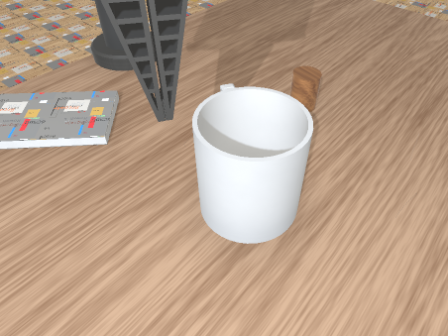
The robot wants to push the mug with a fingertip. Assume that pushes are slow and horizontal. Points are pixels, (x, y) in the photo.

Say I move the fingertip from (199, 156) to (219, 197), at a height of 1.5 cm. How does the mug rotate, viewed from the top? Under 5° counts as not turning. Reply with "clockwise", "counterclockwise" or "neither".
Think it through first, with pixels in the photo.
In the photo, it goes mostly down.
The center of mass is at (248, 166). Projected to the push's height, it's at (247, 186).
The push's line passes left of the center of mass.
Pushing down, left of the center of mass, turns it counterclockwise.
Answer: counterclockwise
